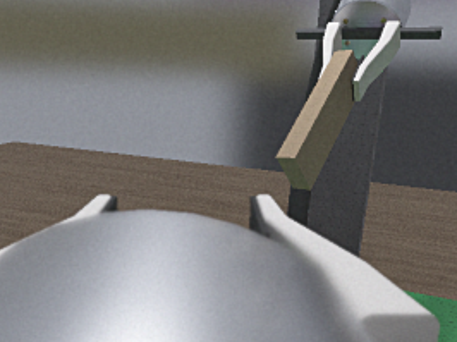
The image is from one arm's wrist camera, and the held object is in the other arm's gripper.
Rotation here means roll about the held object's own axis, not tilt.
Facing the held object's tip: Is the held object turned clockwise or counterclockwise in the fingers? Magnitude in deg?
counterclockwise, 11°
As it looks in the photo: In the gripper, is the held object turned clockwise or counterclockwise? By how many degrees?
counterclockwise, 11°
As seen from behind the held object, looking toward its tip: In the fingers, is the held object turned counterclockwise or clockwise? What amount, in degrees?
clockwise, 11°
